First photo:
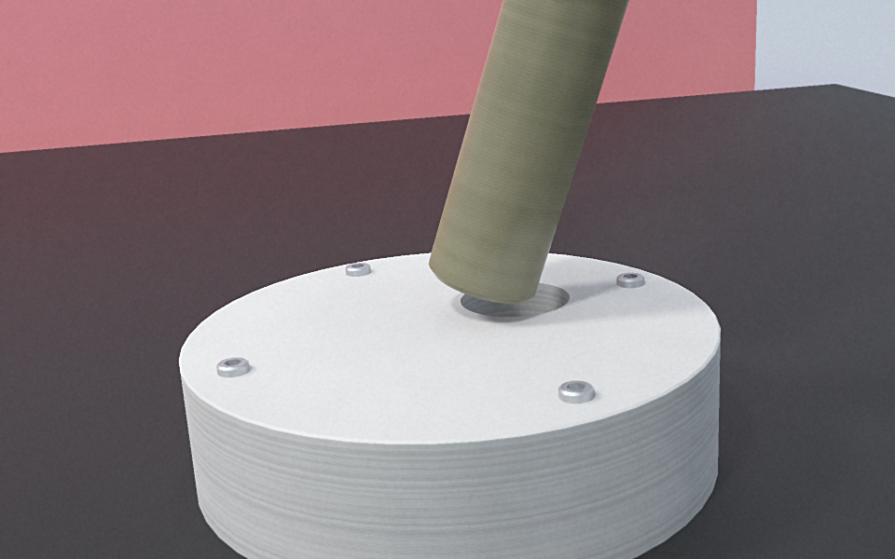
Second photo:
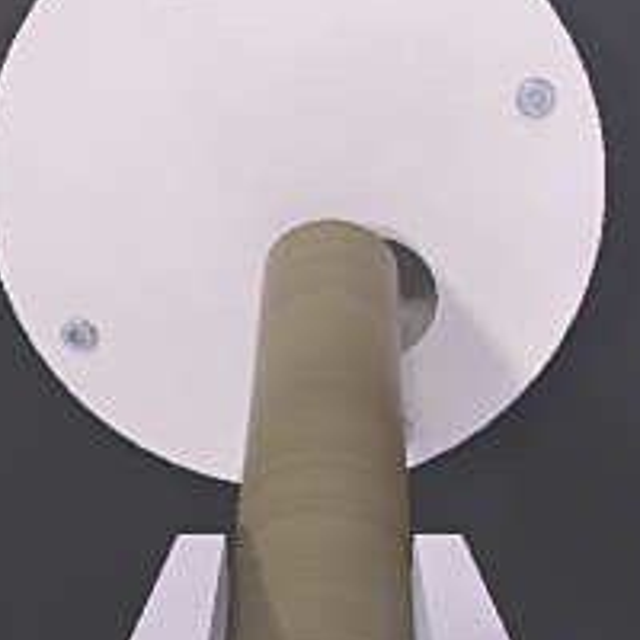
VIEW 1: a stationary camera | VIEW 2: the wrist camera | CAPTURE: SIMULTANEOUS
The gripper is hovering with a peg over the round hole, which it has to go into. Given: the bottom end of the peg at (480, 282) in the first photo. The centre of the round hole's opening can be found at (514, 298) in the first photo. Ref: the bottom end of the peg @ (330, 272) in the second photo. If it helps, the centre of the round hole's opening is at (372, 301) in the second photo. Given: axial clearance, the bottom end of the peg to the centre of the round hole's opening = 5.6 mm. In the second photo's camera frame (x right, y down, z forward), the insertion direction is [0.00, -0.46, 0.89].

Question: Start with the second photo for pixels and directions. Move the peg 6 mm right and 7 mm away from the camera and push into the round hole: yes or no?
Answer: No. Tilt the peg's rear end 3.1° right and 18.4° towards the camera, pivoting on its tip. Then make that move, and guide it straight in.
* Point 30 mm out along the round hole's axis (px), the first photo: (508, 140)
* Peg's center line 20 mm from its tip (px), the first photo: (512, 178)
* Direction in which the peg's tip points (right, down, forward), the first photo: [-0.27, 0.92, 0.30]
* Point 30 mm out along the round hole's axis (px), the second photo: (382, 377)
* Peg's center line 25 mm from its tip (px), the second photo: (327, 386)
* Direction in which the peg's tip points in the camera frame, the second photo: [0.02, -0.72, 0.69]
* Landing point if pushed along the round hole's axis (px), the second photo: (330, 260)
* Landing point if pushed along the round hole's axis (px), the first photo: (481, 312)
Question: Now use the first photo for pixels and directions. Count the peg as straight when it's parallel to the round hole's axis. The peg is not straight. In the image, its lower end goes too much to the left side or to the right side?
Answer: left
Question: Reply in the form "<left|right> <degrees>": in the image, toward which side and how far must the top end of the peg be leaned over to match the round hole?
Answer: left 18.7
